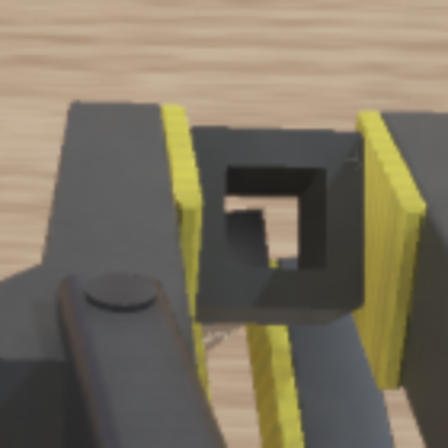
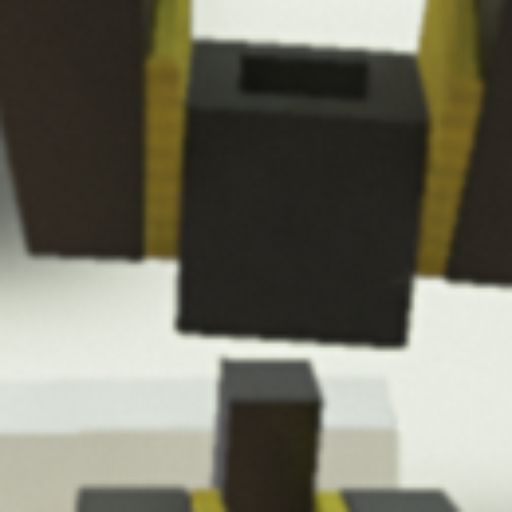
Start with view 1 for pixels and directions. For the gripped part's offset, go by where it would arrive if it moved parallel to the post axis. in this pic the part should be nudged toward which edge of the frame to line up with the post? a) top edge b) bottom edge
a

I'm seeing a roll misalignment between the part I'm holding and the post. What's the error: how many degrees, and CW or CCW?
7.5° CW

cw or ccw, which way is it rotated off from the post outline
cw

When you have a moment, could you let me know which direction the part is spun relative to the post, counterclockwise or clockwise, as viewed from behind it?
Clockwise

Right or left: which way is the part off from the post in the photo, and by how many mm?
Right, 0.9 mm
